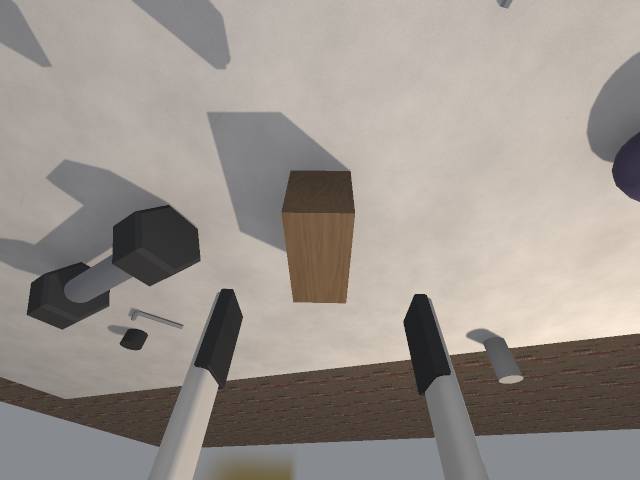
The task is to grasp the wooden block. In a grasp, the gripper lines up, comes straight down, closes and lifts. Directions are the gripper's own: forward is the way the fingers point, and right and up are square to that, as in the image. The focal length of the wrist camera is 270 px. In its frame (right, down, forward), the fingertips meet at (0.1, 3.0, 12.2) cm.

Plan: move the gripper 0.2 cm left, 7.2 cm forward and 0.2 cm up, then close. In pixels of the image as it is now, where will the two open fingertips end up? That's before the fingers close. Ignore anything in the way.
(262, 205) and (381, 208)

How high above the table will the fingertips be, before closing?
2.9 cm

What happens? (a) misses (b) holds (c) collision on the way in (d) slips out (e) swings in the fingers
b
